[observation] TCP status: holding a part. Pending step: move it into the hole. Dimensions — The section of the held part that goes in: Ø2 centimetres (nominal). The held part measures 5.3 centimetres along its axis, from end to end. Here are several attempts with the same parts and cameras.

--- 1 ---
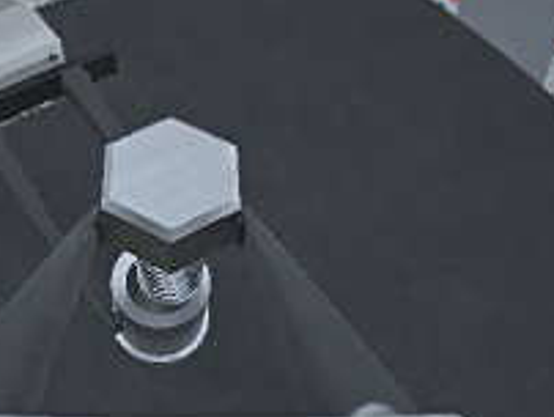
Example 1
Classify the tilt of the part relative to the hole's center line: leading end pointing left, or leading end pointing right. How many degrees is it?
Right, 1 degree
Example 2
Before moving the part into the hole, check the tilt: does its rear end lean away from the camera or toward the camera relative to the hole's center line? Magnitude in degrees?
Away, 2 degrees
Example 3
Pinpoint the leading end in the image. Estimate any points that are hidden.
[170, 275]
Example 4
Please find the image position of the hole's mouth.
[160, 281]
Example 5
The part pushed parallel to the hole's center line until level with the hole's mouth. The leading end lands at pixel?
[170, 276]

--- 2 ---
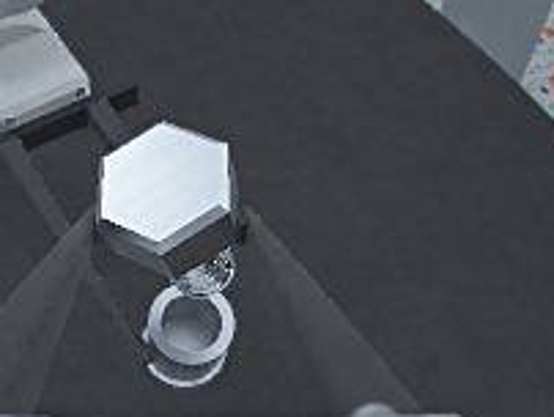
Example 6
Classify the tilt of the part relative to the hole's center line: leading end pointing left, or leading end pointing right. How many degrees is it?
Right, 16 degrees
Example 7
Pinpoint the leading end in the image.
[202, 269]
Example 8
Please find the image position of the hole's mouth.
[191, 322]
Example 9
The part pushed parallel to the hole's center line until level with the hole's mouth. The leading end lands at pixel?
[192, 304]

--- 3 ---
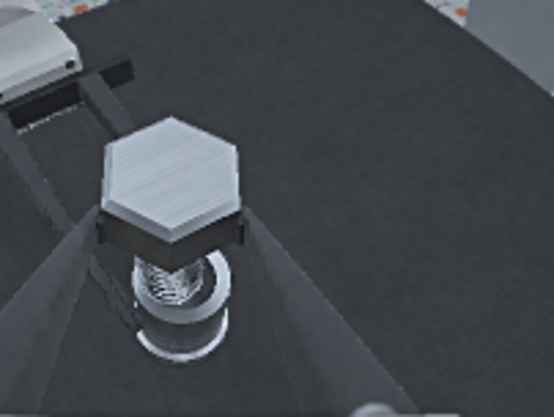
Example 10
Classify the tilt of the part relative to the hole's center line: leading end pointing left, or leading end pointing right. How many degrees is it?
0 degrees
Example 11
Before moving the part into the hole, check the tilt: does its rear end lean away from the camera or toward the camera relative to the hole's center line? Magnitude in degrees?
0 degrees
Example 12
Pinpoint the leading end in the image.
[170, 275]
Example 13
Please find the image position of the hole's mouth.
[181, 278]
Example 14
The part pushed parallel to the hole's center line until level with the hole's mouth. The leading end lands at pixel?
[170, 278]

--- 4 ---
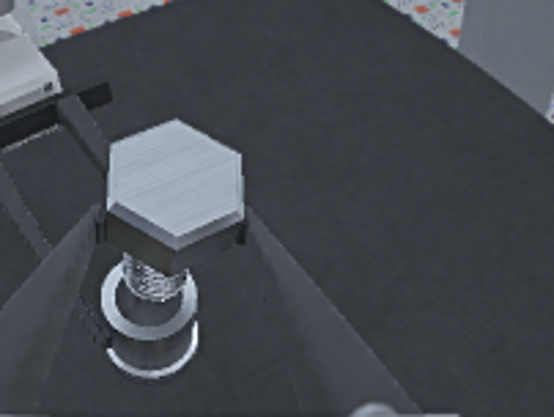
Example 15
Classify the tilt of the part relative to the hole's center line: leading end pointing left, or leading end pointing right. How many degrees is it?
Left, 6 degrees
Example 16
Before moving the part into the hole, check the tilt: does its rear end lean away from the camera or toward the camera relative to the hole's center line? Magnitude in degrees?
Toward, 5 degrees
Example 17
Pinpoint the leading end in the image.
[154, 271]
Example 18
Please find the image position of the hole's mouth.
[148, 295]
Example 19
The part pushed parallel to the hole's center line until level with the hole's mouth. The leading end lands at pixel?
[154, 283]

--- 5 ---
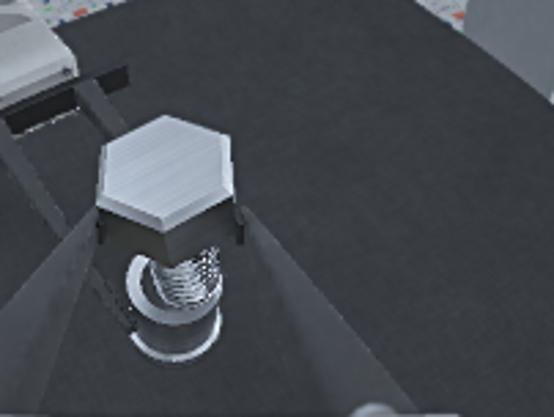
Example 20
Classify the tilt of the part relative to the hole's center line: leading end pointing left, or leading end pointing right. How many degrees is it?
Right, 8 degrees
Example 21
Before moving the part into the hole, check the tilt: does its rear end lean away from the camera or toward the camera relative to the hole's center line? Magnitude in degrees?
Away, 4 degrees
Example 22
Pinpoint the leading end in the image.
[188, 281]
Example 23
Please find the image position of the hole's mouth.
[174, 280]
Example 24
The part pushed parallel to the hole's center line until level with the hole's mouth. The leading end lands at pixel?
[187, 291]

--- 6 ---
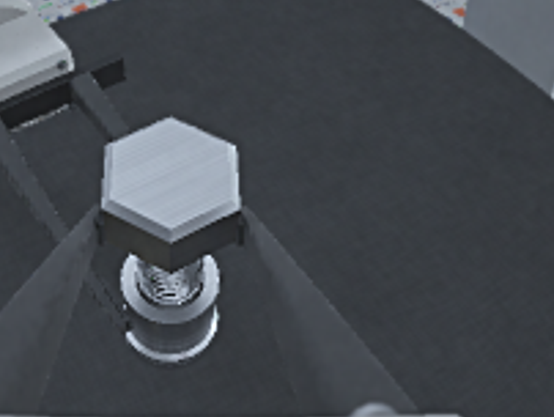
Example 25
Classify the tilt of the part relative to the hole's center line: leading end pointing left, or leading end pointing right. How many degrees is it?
0 degrees
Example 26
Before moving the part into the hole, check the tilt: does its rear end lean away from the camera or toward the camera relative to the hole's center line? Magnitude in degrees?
0 degrees
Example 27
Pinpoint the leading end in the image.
[170, 275]
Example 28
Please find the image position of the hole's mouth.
[170, 278]
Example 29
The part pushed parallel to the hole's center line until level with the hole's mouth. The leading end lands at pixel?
[170, 278]

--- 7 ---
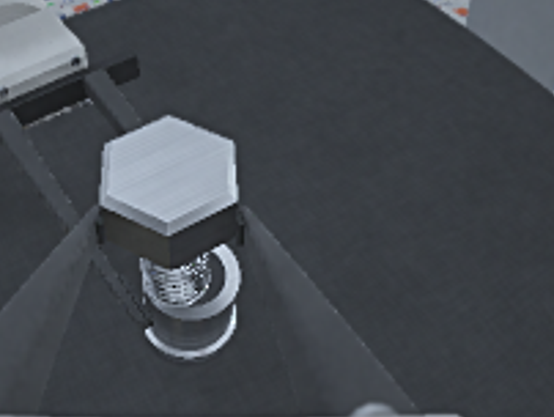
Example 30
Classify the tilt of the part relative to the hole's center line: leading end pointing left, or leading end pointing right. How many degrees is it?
Right, 3 degrees
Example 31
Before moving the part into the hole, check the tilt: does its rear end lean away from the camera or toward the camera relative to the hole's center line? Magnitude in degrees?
Away, 2 degrees
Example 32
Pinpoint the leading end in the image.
[176, 279]
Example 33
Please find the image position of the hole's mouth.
[191, 274]
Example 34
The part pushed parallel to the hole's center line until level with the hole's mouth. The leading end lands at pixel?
[176, 280]

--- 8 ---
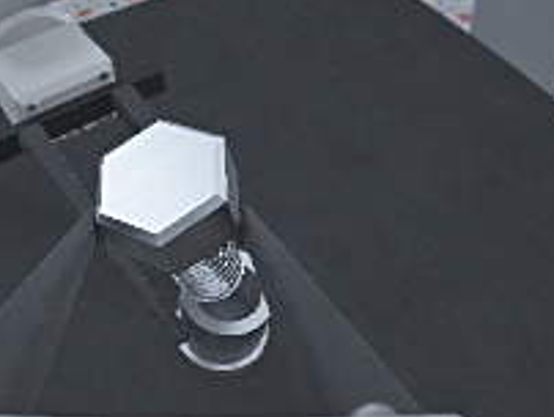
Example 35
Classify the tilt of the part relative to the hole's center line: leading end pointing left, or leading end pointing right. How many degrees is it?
Right, 17 degrees
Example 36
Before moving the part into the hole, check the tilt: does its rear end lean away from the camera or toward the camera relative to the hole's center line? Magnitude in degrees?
Toward, 4 degrees
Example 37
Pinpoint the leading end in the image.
[211, 273]
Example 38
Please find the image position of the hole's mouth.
[228, 290]
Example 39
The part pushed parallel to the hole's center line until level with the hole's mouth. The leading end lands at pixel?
[210, 285]
